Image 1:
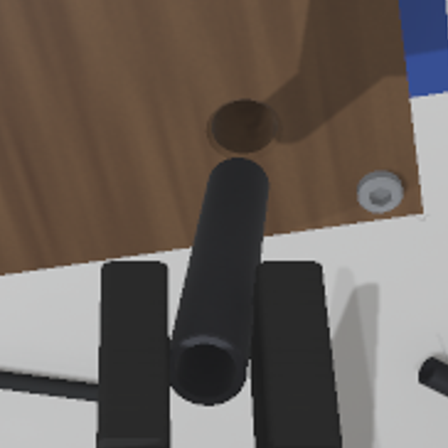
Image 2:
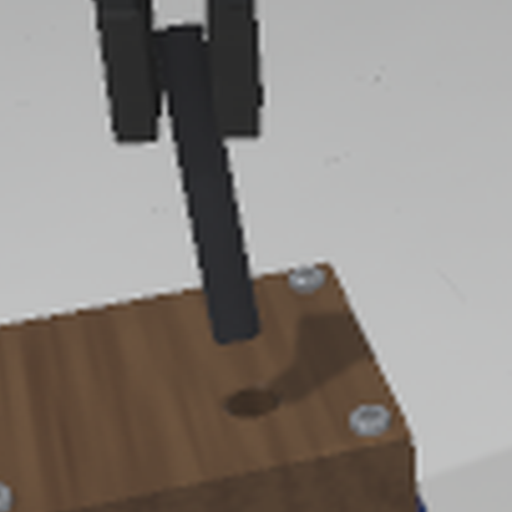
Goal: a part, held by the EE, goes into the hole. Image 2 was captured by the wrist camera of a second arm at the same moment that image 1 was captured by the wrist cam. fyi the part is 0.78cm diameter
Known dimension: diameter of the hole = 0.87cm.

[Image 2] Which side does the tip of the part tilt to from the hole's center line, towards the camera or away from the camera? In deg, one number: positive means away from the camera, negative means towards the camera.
-17
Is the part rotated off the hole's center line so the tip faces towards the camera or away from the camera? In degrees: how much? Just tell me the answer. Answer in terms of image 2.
Towards, 17°
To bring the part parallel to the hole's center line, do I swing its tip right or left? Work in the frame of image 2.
Left
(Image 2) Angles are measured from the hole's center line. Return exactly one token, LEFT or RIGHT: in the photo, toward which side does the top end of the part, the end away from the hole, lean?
LEFT
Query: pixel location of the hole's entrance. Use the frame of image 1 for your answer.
(244, 130)
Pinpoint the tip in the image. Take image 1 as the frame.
(238, 186)
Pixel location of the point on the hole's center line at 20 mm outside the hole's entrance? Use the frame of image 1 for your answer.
(246, 225)
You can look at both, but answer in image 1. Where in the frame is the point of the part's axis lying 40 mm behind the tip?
(213, 328)
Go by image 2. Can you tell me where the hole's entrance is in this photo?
(252, 399)
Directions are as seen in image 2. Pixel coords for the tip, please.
(237, 335)
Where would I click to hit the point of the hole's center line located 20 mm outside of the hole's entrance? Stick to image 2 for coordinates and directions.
(238, 294)
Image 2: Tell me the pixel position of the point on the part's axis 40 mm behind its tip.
(188, 85)
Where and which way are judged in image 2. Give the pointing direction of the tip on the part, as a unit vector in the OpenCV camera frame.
[0.16, 0.95, 0.27]
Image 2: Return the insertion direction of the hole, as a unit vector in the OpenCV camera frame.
[0.06, 0.84, 0.54]
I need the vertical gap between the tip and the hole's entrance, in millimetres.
12 mm
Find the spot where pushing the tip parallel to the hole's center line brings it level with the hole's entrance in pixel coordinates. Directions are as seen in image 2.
(246, 399)
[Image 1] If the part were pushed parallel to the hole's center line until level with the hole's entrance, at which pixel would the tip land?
(237, 129)
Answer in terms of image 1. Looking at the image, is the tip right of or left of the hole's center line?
Left
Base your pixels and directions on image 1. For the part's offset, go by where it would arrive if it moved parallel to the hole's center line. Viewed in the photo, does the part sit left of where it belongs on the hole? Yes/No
Yes
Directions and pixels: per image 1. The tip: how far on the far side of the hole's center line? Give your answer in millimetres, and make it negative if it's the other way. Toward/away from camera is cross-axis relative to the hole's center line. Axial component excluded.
0
